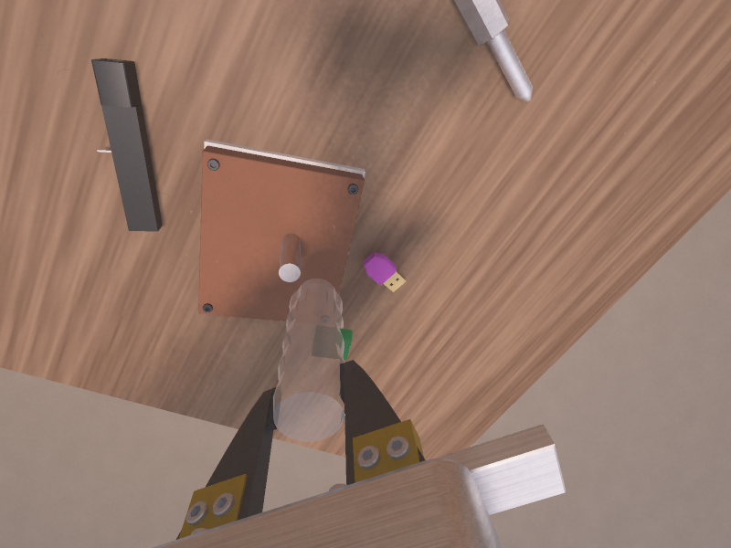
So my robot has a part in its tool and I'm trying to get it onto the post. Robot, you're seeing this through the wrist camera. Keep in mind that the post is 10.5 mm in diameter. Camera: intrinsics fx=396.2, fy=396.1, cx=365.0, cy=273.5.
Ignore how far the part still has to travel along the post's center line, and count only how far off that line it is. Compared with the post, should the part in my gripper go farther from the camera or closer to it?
It should go closer to the camera.
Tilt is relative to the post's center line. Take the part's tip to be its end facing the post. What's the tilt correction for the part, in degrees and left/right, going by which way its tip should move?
4° left
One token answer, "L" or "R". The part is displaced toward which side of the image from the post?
R
